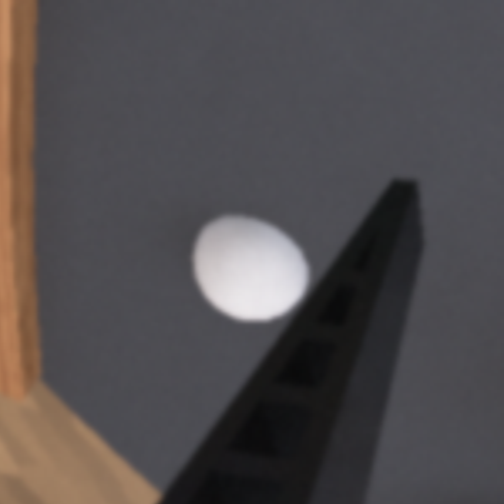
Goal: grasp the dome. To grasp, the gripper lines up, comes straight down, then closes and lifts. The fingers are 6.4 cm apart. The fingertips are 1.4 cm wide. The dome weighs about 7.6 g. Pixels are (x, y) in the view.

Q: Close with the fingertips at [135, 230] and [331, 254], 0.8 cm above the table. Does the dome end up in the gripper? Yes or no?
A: No
